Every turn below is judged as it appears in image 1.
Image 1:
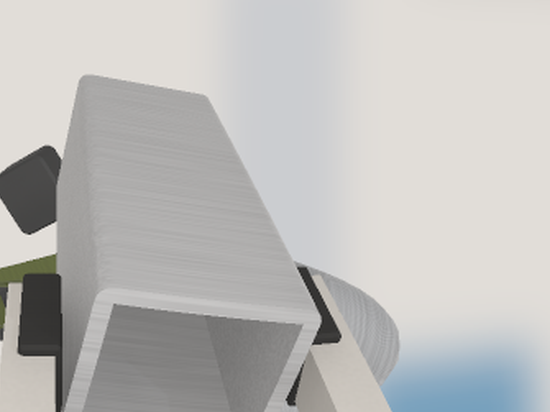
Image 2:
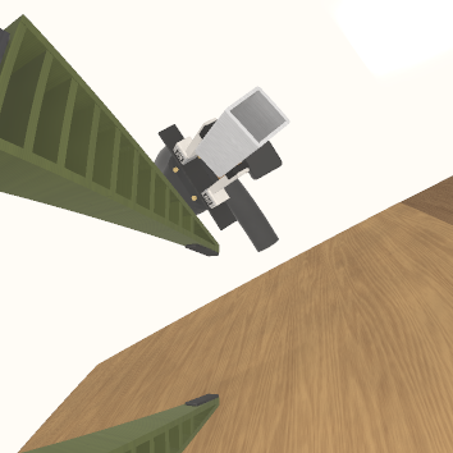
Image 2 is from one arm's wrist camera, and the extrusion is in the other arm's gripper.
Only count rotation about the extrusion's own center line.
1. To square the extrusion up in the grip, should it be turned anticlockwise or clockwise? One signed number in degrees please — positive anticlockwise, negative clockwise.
11

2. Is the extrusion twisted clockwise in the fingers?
Yes

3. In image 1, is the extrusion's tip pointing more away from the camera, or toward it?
Away
